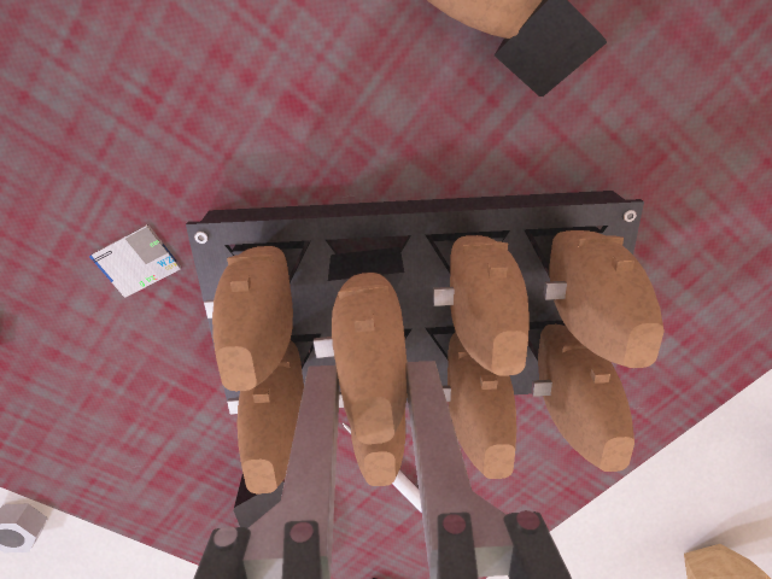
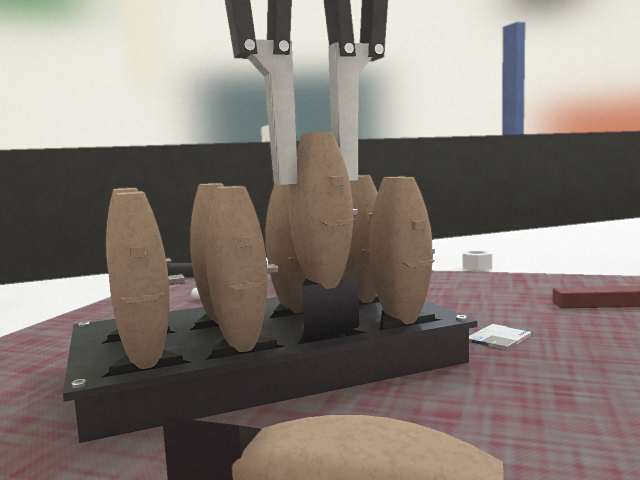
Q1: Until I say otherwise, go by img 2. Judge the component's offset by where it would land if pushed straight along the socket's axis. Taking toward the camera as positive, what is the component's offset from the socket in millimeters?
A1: -3.2 mm
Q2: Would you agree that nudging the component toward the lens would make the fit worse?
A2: No
